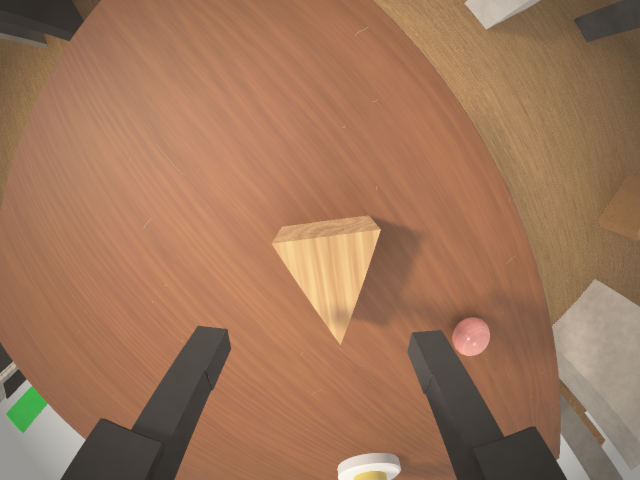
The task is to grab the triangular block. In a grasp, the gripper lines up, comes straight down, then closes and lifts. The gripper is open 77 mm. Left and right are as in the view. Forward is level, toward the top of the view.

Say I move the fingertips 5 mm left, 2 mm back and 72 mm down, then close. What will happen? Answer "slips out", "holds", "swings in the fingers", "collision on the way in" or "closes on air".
holds

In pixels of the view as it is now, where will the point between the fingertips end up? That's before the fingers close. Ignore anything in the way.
(313, 277)

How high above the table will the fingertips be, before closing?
18 mm

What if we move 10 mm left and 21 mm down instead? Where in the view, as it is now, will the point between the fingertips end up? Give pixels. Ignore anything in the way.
(298, 317)

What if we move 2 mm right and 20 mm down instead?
(324, 318)

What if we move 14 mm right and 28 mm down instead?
(348, 309)

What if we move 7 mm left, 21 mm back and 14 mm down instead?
(305, 359)
